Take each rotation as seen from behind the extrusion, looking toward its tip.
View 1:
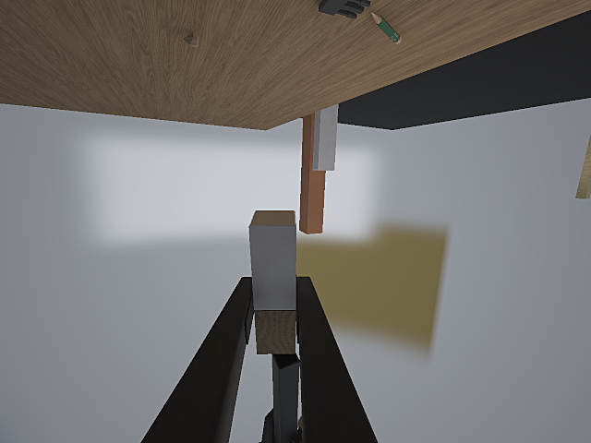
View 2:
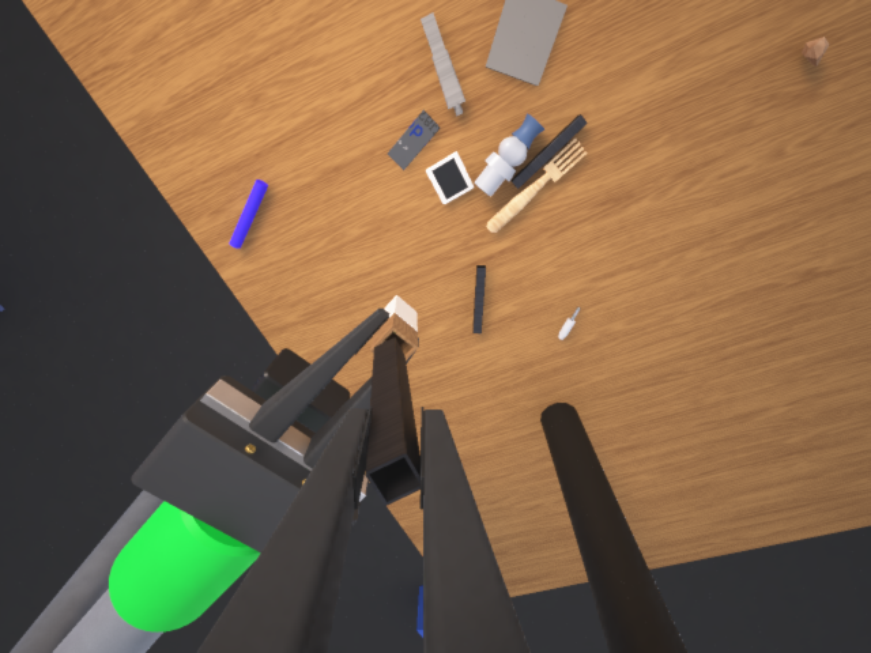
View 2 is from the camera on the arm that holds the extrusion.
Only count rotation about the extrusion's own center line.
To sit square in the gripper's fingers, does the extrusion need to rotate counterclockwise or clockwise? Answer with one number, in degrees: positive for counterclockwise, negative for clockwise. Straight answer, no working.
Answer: -26.8

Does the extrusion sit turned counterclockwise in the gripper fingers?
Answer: Yes
